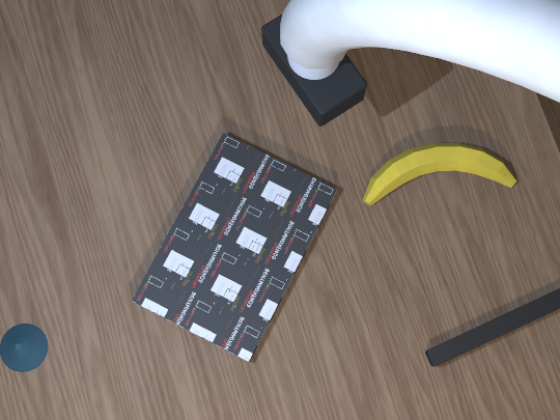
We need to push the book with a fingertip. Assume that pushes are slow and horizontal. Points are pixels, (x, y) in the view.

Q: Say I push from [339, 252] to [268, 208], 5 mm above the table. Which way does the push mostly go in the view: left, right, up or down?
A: left

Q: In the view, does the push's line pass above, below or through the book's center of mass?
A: Above it

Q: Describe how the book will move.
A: It slides, and turns counterclockwise by about 25° (seen from above).
